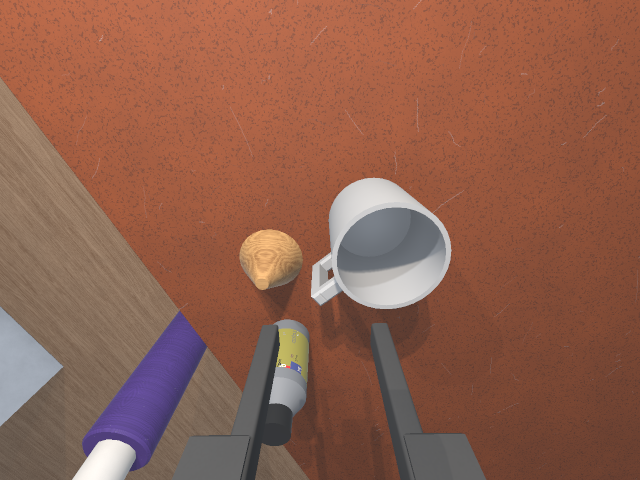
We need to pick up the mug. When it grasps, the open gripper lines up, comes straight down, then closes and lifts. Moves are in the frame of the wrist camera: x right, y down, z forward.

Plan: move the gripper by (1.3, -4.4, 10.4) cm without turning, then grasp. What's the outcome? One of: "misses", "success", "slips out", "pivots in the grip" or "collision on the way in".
success

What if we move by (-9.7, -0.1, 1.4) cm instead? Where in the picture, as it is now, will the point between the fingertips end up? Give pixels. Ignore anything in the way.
(135, 322)

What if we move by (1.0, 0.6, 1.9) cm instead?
(342, 332)

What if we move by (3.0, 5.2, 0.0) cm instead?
(390, 444)

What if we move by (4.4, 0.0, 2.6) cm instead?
(404, 317)

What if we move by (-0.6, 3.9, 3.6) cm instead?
(313, 379)

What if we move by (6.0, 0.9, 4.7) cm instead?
(419, 322)

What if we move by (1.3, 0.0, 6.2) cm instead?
(342, 303)

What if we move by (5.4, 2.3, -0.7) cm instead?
(448, 391)
